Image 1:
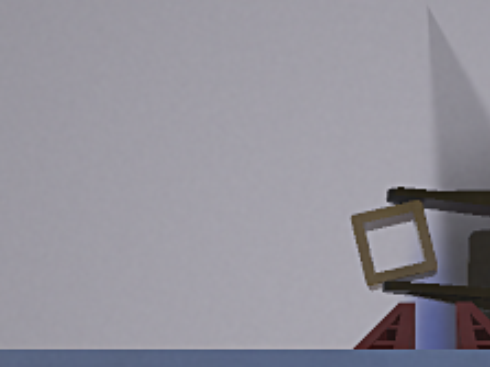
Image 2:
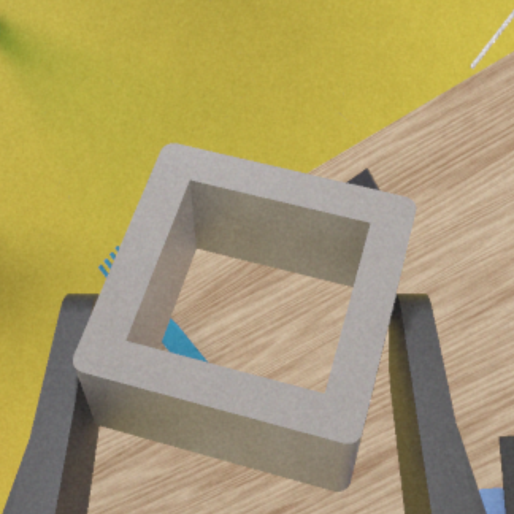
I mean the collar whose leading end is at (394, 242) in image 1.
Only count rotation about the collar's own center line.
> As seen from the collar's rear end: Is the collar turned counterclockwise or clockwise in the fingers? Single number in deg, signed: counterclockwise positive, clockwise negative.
-16.0
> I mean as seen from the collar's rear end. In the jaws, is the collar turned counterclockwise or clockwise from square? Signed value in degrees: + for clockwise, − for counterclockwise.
16.0
